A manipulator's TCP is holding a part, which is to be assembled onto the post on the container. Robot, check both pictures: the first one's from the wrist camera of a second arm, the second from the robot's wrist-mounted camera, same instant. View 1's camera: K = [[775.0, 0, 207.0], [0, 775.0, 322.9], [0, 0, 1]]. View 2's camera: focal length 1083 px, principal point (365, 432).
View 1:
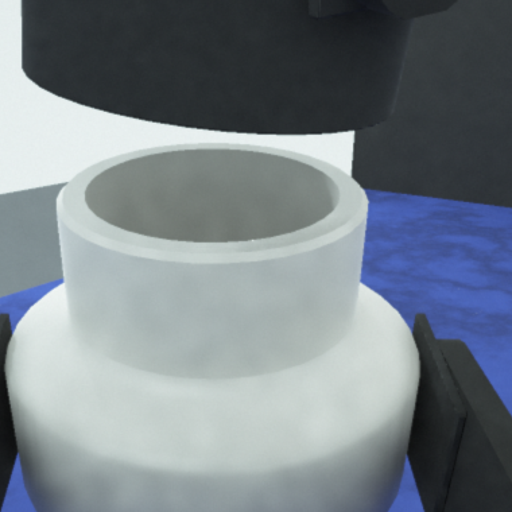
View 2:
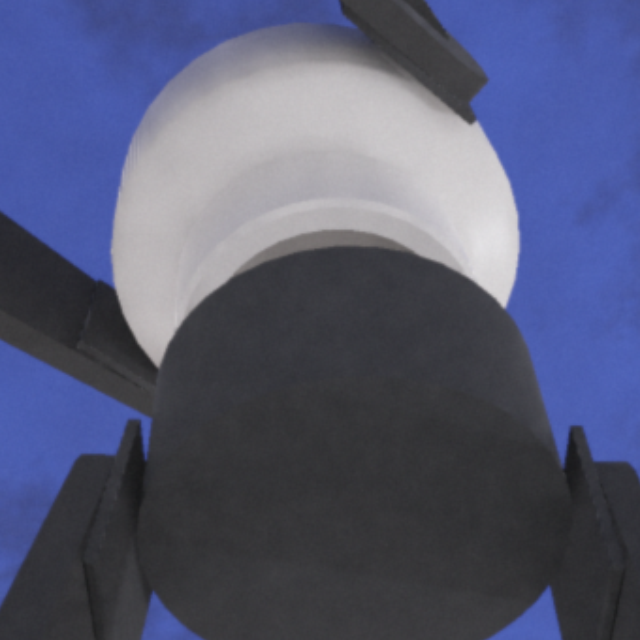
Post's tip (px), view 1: (212, 189)
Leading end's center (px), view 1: (209, 82)
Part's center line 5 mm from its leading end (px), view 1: (214, 41)
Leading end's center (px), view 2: (346, 407)
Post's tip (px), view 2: (333, 348)
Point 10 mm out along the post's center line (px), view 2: (340, 388)
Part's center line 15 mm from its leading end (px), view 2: (353, 491)
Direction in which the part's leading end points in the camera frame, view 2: [-0.06, -0.66, 0.75]
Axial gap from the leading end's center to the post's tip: 14 mm
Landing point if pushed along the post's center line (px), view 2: (336, 347)
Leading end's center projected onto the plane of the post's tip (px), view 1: (210, 188)

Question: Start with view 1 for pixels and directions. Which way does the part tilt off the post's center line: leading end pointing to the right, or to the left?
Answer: Left

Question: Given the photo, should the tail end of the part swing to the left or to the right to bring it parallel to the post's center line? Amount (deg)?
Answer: Left, 6°

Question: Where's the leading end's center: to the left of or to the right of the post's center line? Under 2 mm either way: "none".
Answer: none

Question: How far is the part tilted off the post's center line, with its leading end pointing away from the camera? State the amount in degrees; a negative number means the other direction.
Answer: -2

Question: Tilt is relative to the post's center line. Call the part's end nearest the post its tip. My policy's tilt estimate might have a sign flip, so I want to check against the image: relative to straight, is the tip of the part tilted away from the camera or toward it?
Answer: The tip is tilted toward the camera.
